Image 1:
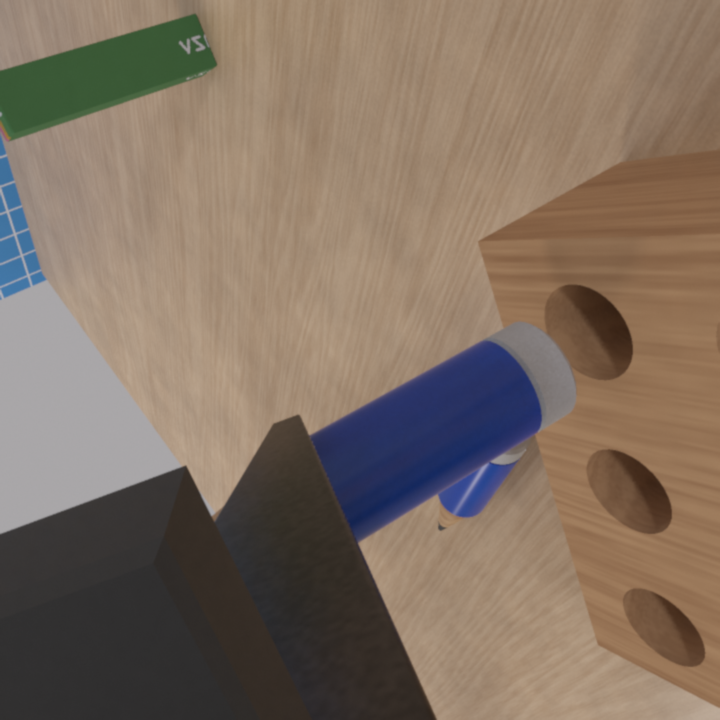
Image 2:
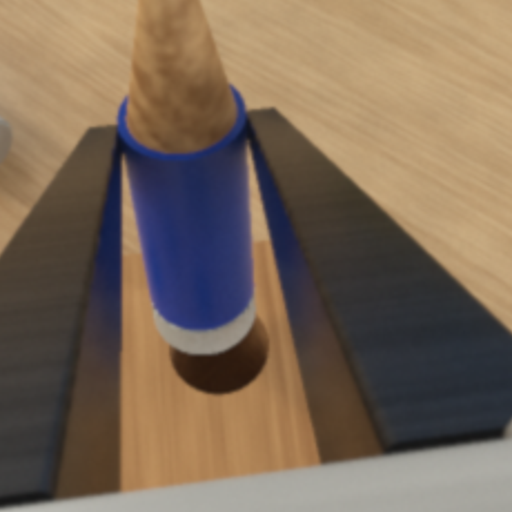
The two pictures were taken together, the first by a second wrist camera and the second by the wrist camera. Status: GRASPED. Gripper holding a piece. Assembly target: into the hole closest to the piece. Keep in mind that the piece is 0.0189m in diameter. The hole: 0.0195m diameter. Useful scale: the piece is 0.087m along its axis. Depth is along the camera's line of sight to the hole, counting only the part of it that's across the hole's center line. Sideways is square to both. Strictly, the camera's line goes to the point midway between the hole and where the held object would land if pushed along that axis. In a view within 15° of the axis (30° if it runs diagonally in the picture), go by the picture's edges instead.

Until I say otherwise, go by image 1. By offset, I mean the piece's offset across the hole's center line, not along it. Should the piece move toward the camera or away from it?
toward

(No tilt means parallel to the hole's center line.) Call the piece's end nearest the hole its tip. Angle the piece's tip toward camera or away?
away

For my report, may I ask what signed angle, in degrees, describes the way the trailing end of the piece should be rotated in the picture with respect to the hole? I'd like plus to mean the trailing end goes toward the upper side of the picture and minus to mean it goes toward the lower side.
-4.2°

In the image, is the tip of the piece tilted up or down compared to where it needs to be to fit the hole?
down

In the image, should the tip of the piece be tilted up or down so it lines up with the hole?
up
